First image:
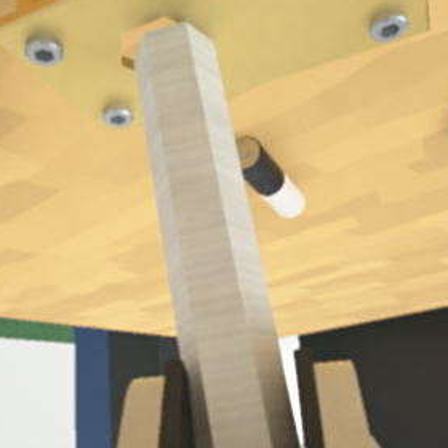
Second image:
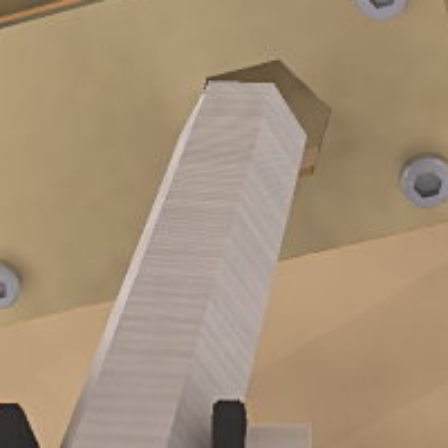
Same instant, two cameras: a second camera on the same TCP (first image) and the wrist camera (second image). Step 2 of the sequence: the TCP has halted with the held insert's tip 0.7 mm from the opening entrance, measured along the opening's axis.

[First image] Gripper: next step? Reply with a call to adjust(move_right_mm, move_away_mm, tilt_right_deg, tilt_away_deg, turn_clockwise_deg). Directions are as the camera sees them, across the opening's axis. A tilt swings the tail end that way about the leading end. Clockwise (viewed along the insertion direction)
adjust(-1.5, 0.6, -5, 2, -14)
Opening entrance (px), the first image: (162, 51)
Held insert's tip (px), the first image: (173, 52)
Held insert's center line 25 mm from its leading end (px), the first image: (202, 207)
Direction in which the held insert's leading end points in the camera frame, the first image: [-0.17, -0.93, 0.32]
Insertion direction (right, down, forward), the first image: [-0.08, -0.95, 0.29]
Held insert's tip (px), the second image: (244, 134)
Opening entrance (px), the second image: (260, 127)
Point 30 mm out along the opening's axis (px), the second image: (247, 294)
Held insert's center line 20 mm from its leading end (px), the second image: (209, 243)
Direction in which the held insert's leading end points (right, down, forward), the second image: [0.11, -0.64, 0.76]
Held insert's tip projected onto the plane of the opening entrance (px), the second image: (244, 130)
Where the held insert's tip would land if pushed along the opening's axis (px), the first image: (172, 47)
